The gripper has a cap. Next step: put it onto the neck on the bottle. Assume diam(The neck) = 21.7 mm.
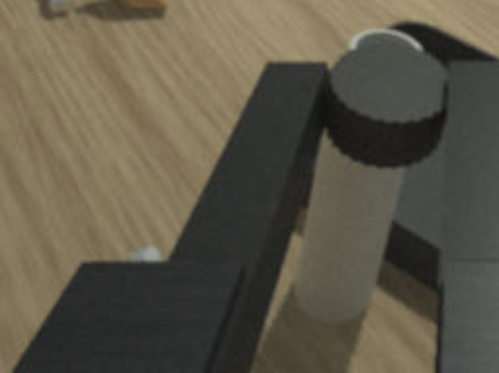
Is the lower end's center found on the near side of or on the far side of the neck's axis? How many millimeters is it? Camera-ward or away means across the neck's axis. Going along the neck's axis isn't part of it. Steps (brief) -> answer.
Lower end at (384, 123), neck at (387, 50)
Gap along the axis ≈ 5.6 mm
Pushed straight on, it lands at (379, 142)
Its miss has a component of 91.2 px to the near side
Scale that way ≈ 2.48 px/mm
Offset = 91.2 / 2.48 = 36.8 mm
So: 36.8 mm to the near side

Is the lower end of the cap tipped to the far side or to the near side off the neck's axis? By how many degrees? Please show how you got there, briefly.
Lower end at (384, 123)
10 mm back along its center line: (390, 88)
If it were straight, that would be at (392, 88)
The difference has a component of 0.8 px to the near side
At about 2.83 px/mm, that's 0.8 / 2.83 = 0.3 mm
Its top leans asin(0.3 / 10) = 2° that way, so its lower end points to the far side
So: 2° to the far side
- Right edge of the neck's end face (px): (423, 57)
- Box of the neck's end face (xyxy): [350, 29, 423, 73]
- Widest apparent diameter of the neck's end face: 73 px
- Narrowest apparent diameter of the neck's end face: 42 px
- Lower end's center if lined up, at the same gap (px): (390, 33)
